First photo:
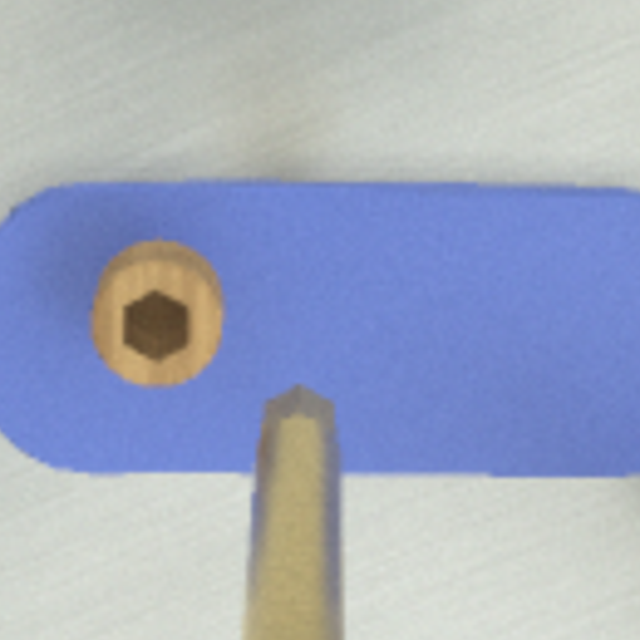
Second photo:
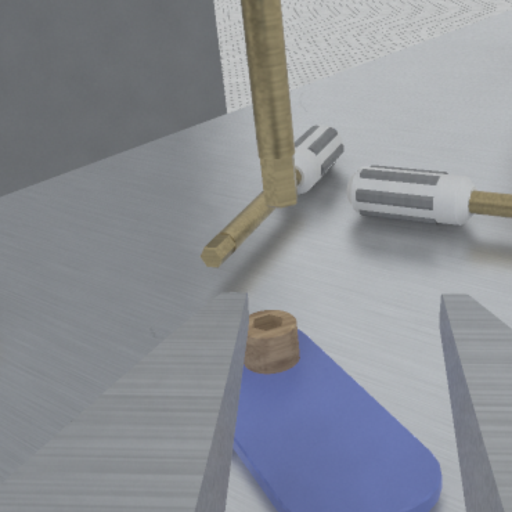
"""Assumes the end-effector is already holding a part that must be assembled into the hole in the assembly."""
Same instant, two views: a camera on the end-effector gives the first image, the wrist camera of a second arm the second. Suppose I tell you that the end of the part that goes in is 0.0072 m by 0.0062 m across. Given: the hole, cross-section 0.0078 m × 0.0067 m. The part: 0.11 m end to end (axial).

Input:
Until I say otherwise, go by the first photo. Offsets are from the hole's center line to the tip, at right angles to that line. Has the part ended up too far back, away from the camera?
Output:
No
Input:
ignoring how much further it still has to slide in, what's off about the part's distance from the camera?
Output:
it's too close
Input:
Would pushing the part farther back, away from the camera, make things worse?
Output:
No
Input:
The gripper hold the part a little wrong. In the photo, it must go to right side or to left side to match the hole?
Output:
Left side
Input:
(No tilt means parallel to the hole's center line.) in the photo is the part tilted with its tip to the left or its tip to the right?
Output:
right
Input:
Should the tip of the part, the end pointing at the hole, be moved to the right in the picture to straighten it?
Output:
No
